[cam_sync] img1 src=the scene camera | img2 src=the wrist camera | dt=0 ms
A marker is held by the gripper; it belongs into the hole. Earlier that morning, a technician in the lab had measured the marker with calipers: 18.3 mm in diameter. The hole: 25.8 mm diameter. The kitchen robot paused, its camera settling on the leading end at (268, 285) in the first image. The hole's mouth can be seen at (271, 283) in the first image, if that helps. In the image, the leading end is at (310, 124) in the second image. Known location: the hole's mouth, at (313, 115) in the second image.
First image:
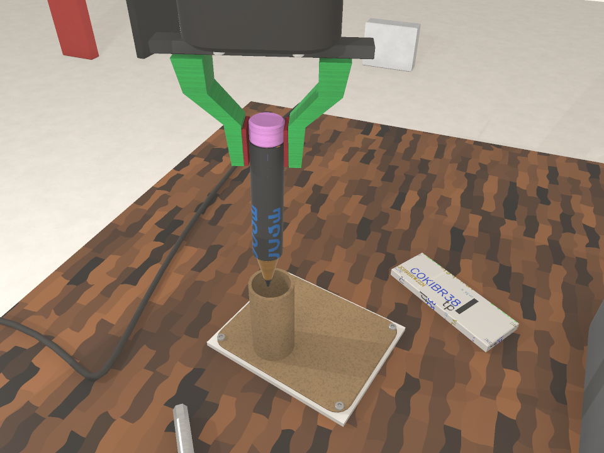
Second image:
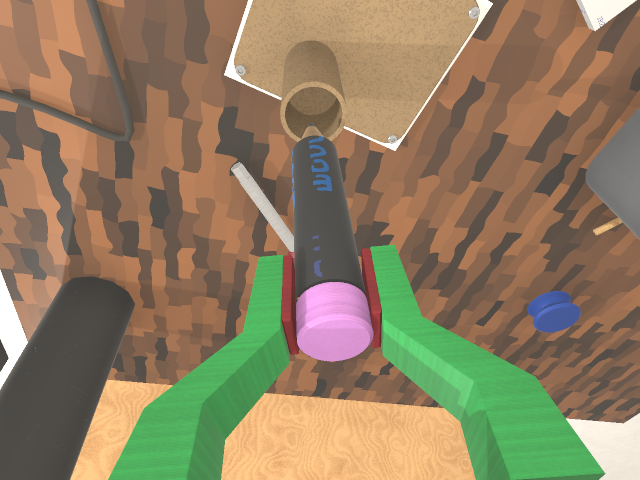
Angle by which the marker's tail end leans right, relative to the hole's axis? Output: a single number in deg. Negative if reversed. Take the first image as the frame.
2

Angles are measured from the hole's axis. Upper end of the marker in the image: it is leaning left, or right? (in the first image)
right

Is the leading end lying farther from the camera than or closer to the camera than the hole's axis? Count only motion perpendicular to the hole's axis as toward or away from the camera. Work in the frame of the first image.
Closer

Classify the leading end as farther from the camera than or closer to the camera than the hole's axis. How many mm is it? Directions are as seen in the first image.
3.2 mm closer

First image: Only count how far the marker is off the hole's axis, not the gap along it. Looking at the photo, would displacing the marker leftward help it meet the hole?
No

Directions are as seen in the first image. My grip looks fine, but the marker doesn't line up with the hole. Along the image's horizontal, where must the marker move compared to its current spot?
To the right of it.
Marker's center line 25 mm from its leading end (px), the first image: (267, 256)
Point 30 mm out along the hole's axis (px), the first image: (269, 248)
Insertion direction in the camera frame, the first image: [-0.01, 0.80, 0.60]
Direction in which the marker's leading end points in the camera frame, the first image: [-0.04, 0.80, 0.60]
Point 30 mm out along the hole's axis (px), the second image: (315, 147)
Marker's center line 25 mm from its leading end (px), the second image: (313, 151)
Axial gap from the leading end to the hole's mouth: 1.4 mm
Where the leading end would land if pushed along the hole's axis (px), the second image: (310, 123)
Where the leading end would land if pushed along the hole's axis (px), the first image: (268, 287)
